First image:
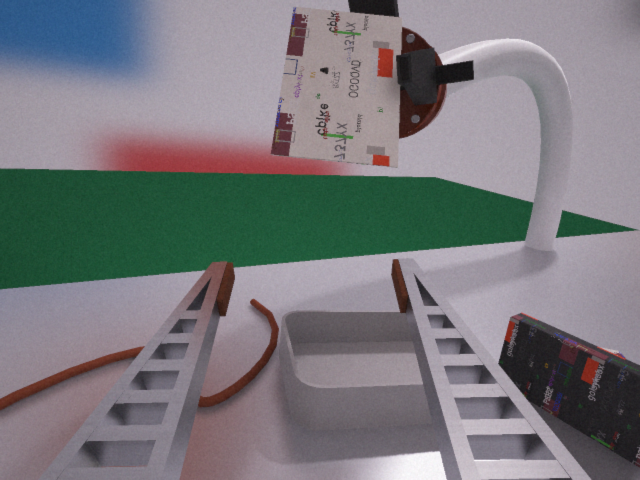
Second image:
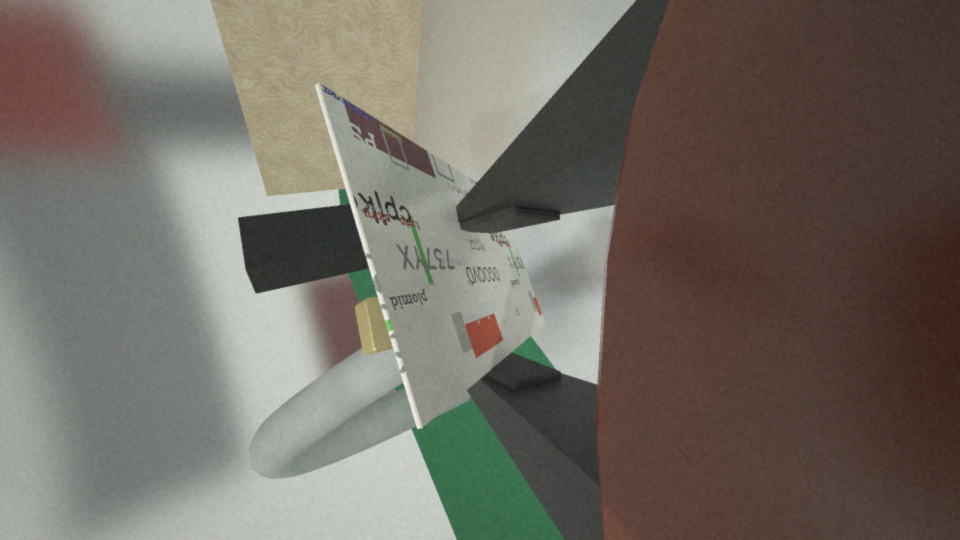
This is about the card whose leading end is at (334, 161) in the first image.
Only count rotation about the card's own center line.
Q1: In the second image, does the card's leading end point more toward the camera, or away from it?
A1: Away
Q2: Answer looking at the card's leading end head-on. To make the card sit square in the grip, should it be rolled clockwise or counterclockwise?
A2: Counterclockwise
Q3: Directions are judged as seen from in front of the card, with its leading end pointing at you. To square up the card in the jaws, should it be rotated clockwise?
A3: No
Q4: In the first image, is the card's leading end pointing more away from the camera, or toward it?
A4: Toward
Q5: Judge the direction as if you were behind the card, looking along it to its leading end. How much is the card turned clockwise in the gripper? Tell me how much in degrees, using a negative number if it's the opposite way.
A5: -20
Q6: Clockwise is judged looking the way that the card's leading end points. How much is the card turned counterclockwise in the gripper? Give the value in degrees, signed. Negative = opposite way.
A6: 20
